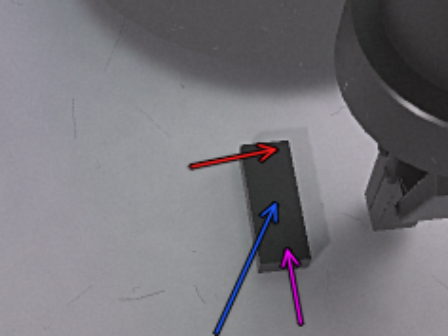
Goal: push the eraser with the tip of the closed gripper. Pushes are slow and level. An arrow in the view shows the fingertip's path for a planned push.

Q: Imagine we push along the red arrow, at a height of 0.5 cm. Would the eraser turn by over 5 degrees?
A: Yes
